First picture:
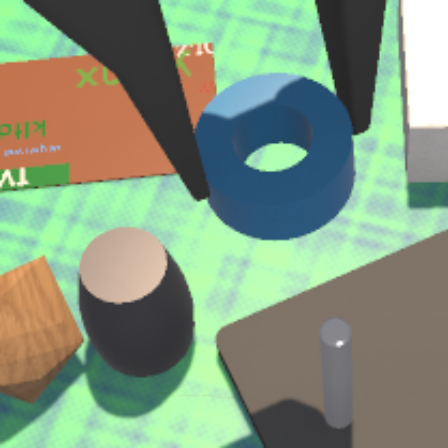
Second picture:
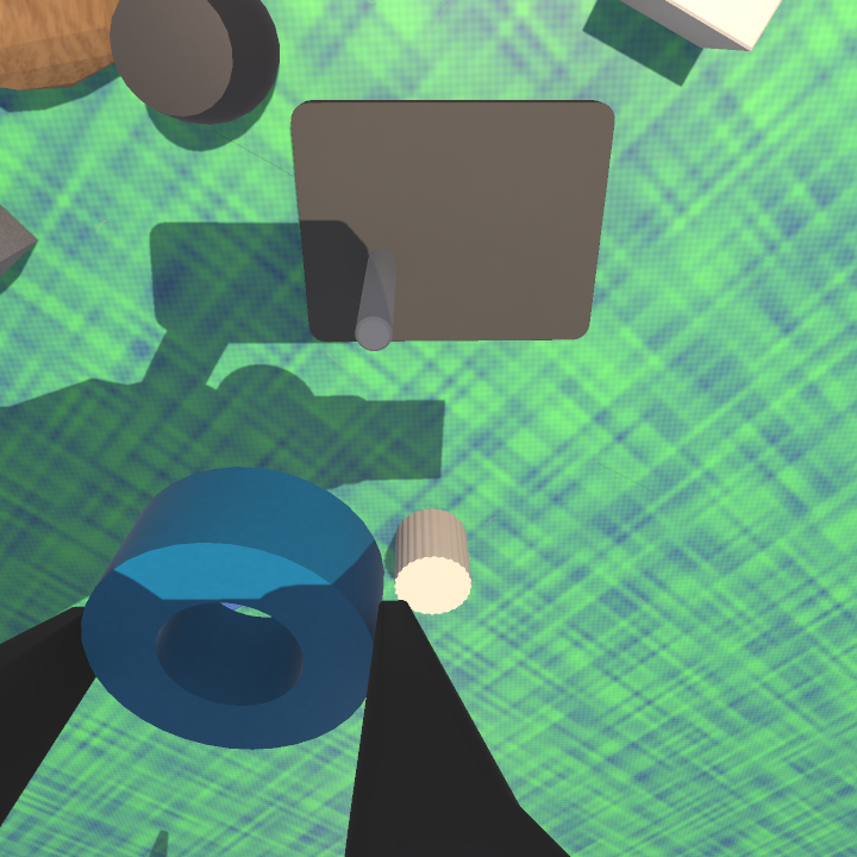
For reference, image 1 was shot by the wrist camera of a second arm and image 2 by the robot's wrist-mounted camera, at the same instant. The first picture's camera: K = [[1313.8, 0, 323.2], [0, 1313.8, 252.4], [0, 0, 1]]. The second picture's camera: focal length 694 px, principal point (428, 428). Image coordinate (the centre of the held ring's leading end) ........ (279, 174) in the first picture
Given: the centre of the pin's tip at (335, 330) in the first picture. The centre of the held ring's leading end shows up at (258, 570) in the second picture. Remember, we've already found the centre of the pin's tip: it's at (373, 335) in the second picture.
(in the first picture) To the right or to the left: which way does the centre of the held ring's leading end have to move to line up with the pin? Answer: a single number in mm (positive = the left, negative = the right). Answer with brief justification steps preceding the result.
Leading end at (279, 174), pin at (335, 330)
Gap along the axis ≈ 78.3 mm
Pushed straight on, it lands at (296, 344)
Its miss has a component of 40.1 px to the left
Scale that way ≈ 3.9 px/mm
Offset = 40.1 / 3.9 = 10.3 mm
=> -10.3
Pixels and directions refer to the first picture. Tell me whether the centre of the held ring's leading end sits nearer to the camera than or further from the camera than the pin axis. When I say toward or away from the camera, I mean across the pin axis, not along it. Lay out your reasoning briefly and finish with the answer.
The first picture: leading end at (279, 174), pin at (335, 330)
The second picture: leading end at (258, 570), pin at (373, 335)
Let g be the gap along the axis, d the offset away from the first picture's camera, and s the offset to the right in the first picture
s ≈ -10.3 mm
In the first picture it looks 32.2 mm out along the axis: 0.45 g + 0.89 d + 0.03 s = 32.2
In the second picture it looks 30.6 mm out along the axis: 0.38 g - 0.9 d + 0.22 s = 30.6
Solving: g = 78.7 mm, d = -3.3 mm
=> nearer
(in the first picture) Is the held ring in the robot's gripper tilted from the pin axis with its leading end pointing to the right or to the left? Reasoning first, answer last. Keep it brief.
Leading end at (279, 174)
10 mm back along its center line: (274, 147)
If it were straight, that would be at (276, 147)
The difference has a component of 1.8 px to the left
At about 5.05 px/mm, that's 1.8 / 5.05 = 0.4 mm
Its rear end leans asin(0.4 / 10) = 2° that way, so its leading end points to the right
=> right
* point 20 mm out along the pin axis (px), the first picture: (333, 293)
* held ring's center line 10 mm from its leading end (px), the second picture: (238, 631)
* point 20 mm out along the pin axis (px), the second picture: (369, 374)
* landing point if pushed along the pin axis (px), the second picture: (325, 331)
